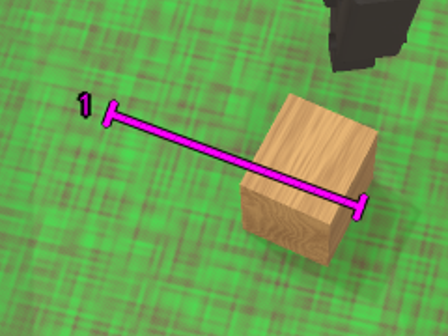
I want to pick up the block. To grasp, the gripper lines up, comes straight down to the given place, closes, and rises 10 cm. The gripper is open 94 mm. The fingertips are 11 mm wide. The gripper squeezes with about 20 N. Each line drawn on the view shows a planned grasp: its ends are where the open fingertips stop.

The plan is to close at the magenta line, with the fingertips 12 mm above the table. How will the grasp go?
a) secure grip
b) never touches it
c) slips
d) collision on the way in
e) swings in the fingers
a
